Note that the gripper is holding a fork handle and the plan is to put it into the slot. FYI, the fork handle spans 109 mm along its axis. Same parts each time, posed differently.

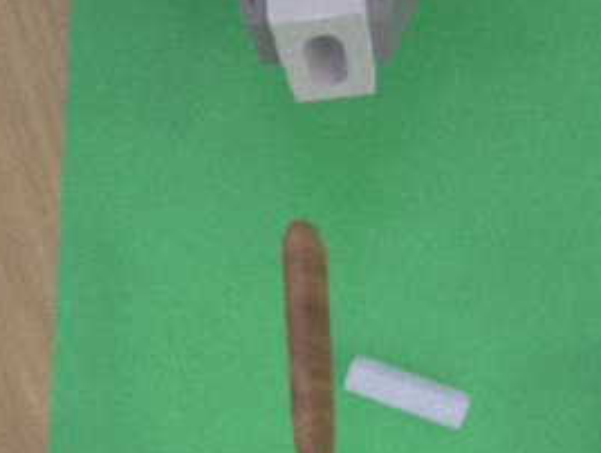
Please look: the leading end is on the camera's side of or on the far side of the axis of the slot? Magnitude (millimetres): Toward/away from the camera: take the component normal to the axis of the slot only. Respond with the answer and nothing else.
far side, 2 mm
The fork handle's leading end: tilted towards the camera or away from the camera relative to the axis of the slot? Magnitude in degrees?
towards, 4 deg
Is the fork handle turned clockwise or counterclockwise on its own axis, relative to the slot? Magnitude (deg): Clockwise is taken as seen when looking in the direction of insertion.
counterclockwise, 19 deg
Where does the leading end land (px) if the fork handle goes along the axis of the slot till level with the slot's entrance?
(299, 69)

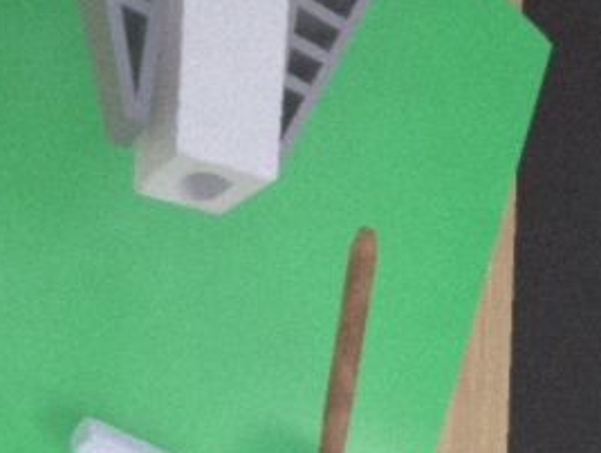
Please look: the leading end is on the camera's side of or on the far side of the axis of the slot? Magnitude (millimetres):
far side, 15 mm
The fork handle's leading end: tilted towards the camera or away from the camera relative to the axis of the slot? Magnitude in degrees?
away, 5 deg
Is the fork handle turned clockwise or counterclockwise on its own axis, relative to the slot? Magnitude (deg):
counterclockwise, 30 deg
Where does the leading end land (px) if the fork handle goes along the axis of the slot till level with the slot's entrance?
(366, 231)

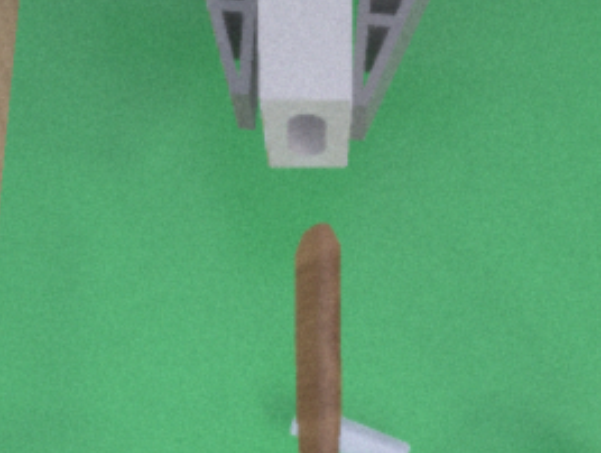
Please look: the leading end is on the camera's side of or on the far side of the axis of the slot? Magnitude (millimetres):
0 mm
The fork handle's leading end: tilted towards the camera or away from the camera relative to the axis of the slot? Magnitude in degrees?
towards, 1 deg
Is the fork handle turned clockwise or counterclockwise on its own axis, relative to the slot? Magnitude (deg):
clockwise, 32 deg
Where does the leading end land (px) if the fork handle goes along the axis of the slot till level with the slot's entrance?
(316, 136)

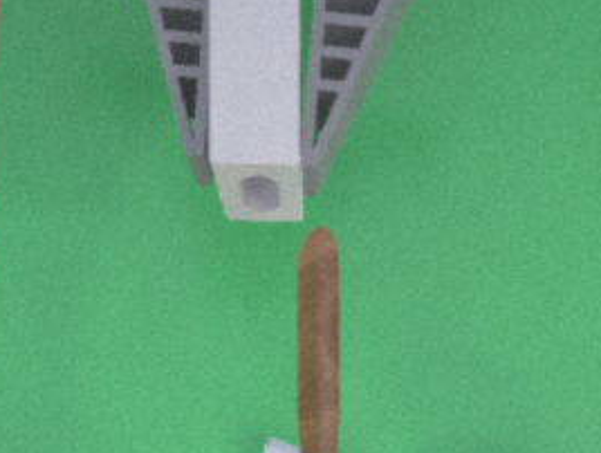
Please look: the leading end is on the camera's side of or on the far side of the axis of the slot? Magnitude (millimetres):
camera's side, 3 mm
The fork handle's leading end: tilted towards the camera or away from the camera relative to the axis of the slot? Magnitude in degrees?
0 deg
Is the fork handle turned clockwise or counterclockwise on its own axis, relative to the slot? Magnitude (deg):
clockwise, 27 deg
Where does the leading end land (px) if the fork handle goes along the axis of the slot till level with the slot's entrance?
(317, 188)

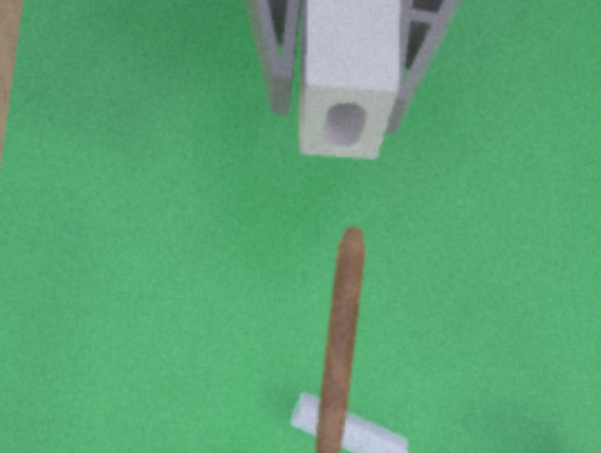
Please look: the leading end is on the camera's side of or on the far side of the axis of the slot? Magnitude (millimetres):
far side, 1 mm
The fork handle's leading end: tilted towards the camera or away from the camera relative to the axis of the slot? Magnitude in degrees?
0 deg
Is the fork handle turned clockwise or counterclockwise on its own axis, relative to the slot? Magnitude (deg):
counterclockwise, 3 deg
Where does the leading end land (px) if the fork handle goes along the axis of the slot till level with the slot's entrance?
(354, 128)

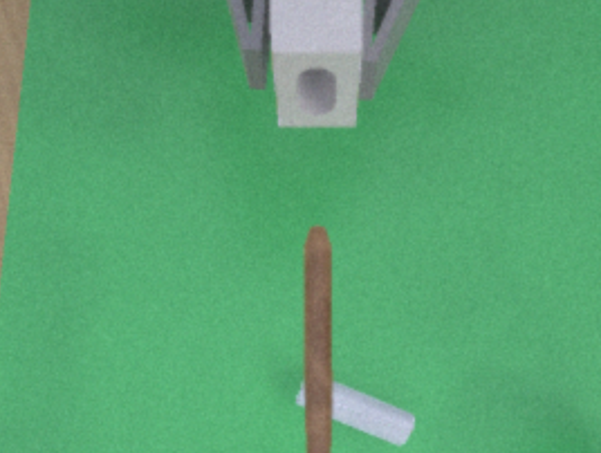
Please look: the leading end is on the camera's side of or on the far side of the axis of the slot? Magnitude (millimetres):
0 mm
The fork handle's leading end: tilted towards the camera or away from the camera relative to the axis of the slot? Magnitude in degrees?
0 deg
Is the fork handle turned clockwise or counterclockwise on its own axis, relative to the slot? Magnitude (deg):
0 deg
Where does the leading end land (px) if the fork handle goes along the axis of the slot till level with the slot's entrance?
(316, 92)

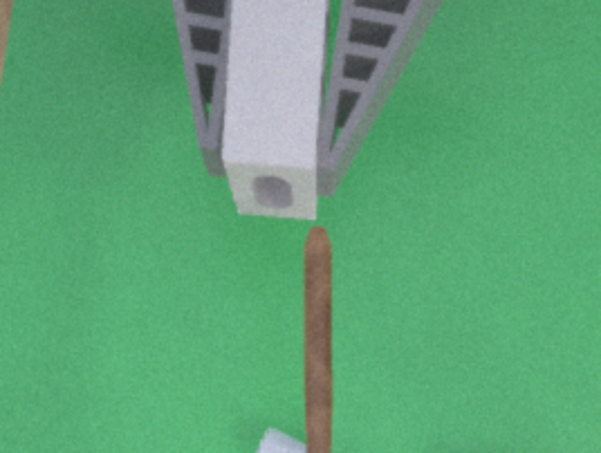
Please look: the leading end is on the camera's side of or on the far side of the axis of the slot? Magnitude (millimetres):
0 mm
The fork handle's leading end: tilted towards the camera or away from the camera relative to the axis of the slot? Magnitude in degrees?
away, 4 deg
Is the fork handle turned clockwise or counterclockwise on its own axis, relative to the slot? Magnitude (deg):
0 deg
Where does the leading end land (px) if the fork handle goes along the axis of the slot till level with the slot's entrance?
(320, 199)

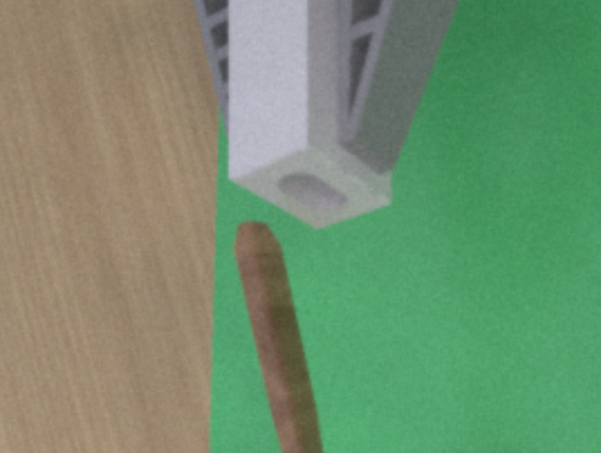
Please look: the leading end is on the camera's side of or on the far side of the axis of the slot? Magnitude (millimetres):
far side, 8 mm
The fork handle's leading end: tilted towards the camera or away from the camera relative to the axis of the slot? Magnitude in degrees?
towards, 11 deg
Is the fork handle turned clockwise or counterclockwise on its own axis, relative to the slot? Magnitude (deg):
clockwise, 11 deg
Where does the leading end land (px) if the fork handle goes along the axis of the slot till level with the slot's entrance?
(253, 214)
